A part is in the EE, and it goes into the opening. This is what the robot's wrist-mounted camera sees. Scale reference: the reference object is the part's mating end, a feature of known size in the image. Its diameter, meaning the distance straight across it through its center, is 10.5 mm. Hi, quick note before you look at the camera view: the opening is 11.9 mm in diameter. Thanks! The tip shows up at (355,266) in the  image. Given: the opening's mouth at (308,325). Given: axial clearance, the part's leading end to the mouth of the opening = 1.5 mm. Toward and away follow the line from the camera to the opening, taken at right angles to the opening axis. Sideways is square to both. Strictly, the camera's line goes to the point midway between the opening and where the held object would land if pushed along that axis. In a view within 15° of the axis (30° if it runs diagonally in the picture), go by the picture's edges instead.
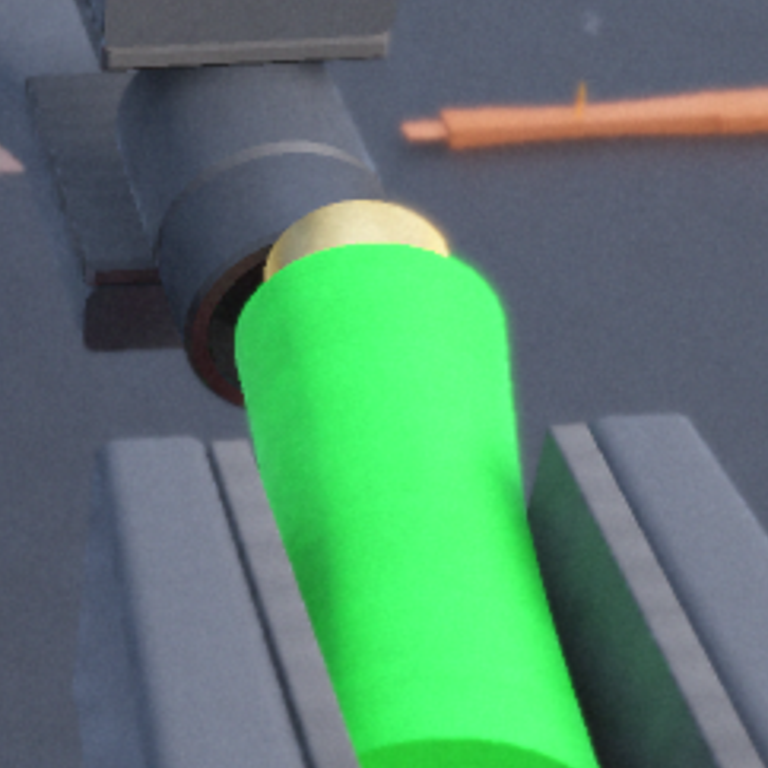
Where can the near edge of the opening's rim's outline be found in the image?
(278,257)

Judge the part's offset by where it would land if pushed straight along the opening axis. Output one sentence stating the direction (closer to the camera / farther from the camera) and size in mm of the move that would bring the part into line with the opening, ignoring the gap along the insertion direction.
Move it 4.5 mm farther from the camera.

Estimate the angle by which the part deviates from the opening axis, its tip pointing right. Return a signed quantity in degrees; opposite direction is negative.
9.4

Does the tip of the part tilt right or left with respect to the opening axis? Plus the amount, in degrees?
right, 9.4 degrees

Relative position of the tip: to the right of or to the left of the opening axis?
right
